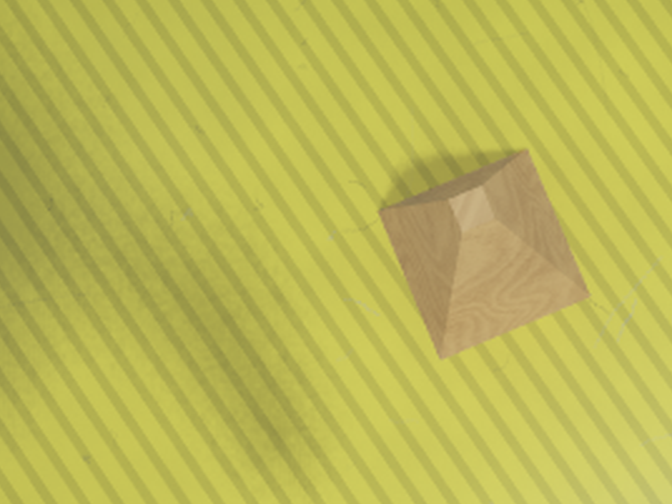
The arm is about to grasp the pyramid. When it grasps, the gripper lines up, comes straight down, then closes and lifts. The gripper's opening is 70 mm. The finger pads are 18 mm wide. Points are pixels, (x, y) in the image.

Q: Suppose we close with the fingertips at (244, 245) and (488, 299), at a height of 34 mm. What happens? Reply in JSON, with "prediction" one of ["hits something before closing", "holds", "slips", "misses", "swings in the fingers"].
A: {"prediction": "hits something before closing"}
